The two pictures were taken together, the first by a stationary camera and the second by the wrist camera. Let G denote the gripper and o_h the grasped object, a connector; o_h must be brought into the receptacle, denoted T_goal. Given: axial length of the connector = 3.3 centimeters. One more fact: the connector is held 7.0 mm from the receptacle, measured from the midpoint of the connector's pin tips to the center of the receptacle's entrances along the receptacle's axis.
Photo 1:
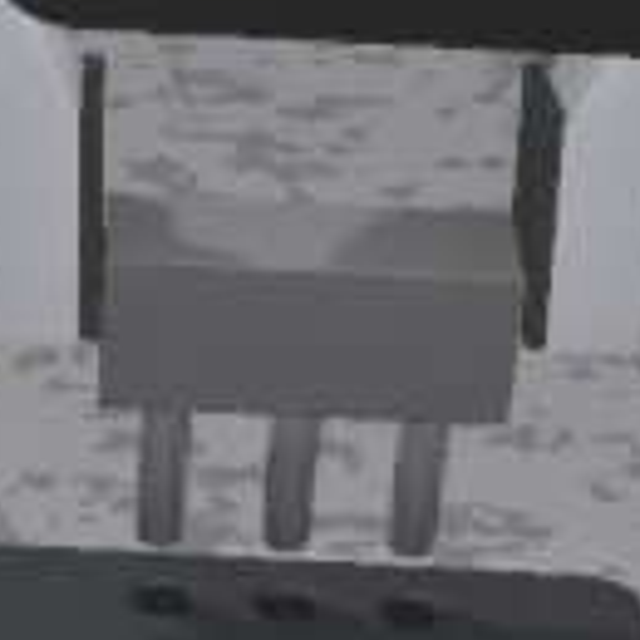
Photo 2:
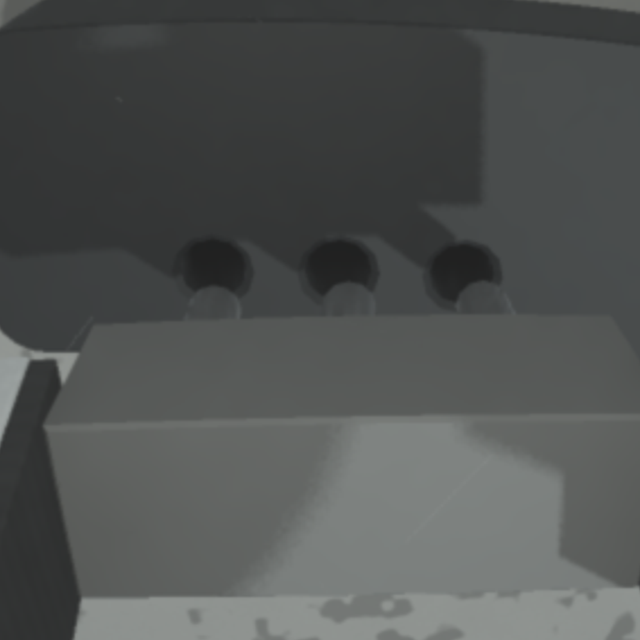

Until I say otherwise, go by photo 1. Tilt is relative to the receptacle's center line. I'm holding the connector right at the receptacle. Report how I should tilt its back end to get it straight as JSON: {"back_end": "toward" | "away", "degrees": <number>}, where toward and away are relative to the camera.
{"back_end": "away", "degrees": 5}
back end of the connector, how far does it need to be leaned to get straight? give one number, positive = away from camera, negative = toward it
+5°
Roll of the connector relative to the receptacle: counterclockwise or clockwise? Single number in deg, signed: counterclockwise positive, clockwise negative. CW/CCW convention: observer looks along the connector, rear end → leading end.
+3
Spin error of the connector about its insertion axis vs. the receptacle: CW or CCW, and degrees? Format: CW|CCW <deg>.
CCW 3
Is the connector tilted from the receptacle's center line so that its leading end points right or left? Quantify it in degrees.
left, 1°
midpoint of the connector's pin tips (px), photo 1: [284, 538]
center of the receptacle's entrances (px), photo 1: [287, 602]
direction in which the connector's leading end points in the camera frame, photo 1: [-0.06, 0.83, 0.55]
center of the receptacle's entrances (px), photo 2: [338, 273]
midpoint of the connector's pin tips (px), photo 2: [348, 306]
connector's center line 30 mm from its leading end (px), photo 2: [360, 490]
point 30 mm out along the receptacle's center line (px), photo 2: [353, 458]
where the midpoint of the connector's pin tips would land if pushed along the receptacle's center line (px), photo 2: [345, 273]
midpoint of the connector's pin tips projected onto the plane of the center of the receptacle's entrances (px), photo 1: [280, 602]
